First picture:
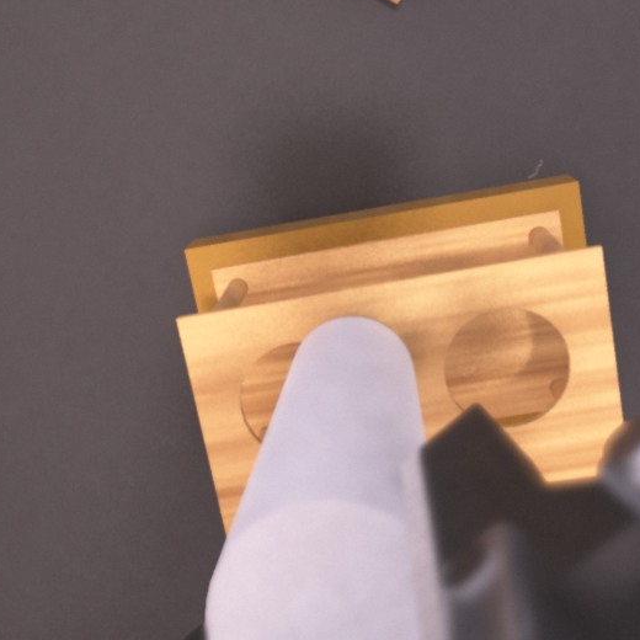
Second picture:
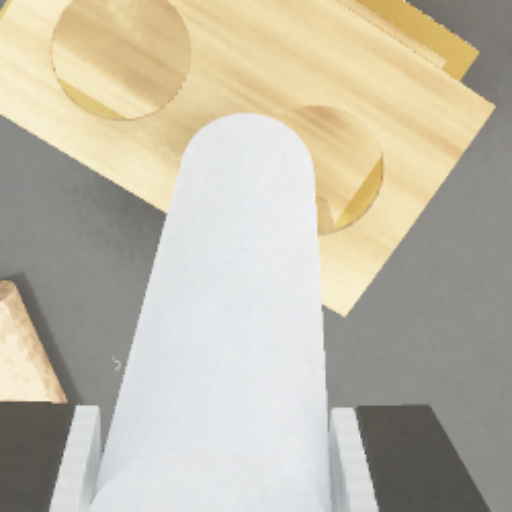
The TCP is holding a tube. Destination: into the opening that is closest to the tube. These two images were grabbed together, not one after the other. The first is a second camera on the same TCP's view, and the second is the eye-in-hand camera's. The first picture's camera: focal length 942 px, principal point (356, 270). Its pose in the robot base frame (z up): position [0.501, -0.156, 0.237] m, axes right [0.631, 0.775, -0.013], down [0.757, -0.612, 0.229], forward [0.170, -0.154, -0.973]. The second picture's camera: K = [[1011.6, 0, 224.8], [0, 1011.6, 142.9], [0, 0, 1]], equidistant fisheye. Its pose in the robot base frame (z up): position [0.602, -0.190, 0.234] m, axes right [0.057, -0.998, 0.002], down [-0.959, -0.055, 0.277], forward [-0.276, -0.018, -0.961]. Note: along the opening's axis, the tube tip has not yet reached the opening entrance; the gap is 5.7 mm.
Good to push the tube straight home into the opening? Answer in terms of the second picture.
No. Swing the tube's tail end 4 degrees right and 4 degrees toward the camera, pivoting on its tip. Shift the tube 12.3 mm right and 3.7 mm away from the camera. Then guide it straight in.
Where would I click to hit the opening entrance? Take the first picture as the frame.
(302, 401)
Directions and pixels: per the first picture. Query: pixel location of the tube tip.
(352, 375)
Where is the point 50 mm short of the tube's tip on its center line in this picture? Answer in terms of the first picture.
(344, 462)
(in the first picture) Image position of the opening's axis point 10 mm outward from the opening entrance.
(298, 420)
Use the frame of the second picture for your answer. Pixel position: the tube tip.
(247, 174)
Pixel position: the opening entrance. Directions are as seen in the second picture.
(315, 172)
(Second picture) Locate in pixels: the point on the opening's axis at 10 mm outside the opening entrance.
(320, 189)
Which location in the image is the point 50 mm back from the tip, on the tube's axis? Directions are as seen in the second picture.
(232, 316)
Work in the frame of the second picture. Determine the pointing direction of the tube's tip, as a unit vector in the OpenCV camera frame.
[0.06, -0.35, 0.94]
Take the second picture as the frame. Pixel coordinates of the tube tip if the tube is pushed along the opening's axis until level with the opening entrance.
(246, 165)
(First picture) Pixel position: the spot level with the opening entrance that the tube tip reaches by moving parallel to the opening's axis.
(353, 366)
